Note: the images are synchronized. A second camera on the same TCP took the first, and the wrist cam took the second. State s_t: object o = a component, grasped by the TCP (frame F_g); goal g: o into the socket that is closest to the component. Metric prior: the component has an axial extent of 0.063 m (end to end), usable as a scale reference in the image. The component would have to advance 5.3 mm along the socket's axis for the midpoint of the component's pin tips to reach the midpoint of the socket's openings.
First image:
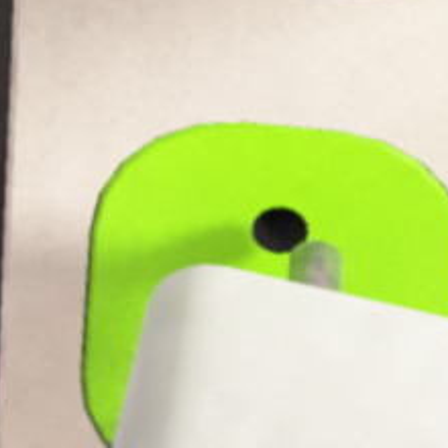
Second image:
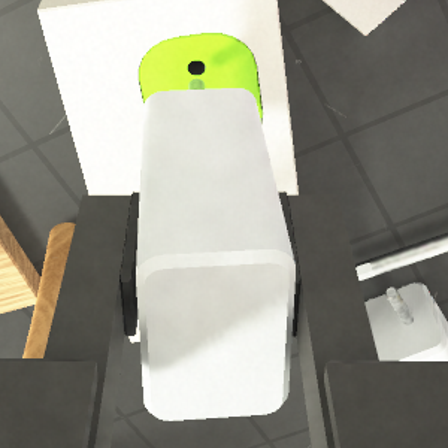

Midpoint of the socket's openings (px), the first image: [269, 322]
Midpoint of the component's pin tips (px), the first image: [289, 349]
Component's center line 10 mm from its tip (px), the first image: [282, 433]
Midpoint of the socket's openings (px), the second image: [201, 97]
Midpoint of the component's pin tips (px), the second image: [197, 115]
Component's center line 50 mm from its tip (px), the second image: [211, 281]
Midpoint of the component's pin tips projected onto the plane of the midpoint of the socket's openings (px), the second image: [196, 103]
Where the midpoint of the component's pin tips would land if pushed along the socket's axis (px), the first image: [290, 308]

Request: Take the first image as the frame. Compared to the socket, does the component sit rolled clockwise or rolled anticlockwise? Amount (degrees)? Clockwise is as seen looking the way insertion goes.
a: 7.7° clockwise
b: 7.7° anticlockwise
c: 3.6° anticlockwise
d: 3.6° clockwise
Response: a

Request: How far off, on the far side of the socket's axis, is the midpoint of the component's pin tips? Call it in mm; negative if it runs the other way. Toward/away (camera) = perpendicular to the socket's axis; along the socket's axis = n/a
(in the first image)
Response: -1.5

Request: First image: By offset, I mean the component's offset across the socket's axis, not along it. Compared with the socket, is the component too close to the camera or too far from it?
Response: Too close

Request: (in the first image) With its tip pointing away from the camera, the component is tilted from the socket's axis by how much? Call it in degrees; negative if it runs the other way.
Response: -0.9

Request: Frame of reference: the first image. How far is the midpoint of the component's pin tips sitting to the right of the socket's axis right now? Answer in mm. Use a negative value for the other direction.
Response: 1.7

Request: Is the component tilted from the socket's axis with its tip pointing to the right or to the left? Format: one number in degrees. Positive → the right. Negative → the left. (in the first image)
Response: 2.3

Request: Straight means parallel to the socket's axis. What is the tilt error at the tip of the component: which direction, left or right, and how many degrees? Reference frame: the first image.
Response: Right, 2.3°

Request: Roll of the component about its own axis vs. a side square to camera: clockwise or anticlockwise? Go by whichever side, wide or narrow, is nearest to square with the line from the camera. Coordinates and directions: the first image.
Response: Clockwise

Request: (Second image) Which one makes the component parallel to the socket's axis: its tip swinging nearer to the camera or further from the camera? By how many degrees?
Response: Nearer, 1.4°
